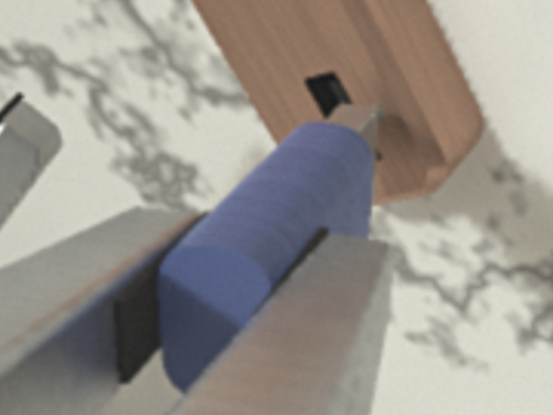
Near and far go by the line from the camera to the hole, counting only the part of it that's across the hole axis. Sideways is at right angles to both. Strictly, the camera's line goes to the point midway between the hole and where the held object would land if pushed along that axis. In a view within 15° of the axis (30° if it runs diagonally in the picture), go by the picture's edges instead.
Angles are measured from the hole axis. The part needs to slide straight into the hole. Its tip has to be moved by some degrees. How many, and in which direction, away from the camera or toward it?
18.5 degrees, toward the camera.

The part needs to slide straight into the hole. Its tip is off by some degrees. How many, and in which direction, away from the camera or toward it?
18.5 degrees, away from the camera.

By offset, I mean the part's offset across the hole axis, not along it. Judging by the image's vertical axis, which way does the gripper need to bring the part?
Up

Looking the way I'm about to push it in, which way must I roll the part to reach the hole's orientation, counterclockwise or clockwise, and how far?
Counterclockwise, 28.0°.

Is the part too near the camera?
Yes

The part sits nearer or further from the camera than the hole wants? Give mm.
Nearer, 2.1 mm.
